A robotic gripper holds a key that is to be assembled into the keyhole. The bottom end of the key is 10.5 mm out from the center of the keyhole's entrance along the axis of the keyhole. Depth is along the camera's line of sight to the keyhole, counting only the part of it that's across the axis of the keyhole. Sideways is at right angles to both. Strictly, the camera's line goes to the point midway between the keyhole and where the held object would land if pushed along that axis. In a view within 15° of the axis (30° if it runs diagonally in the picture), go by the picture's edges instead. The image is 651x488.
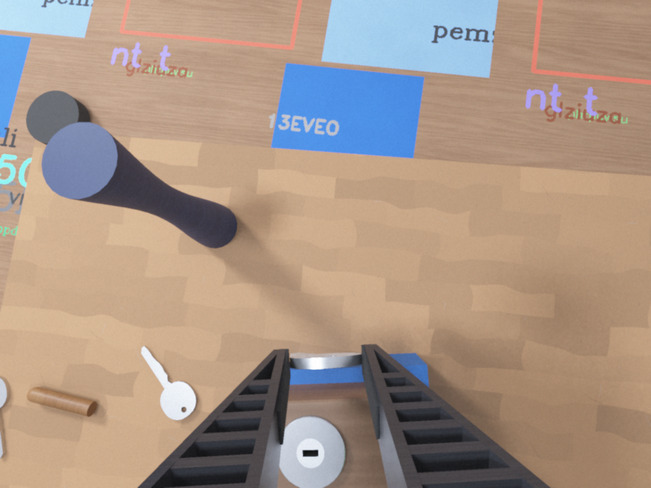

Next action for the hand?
Tilt the key's back end 16 deg left and 16 deg away from the camera, pivoting on its leading end. Shift the key 25.4 mm right and 36.7 mm away from the camera. Then push it straight in.
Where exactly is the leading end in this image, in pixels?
[296, 355]
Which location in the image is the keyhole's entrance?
[310, 453]
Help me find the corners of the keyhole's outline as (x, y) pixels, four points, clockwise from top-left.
[302, 449], [318, 449], [318, 456], [302, 456]
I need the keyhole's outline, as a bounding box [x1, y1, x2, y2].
[302, 449, 318, 456]
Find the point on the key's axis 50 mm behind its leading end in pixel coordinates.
[330, 361]
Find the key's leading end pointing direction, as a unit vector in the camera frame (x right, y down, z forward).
[-0.29, 0.22, 0.93]
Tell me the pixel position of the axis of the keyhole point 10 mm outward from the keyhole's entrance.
[307, 462]
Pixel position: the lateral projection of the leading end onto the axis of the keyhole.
[307, 462]
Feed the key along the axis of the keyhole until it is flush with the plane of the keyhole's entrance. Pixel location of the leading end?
[299, 352]
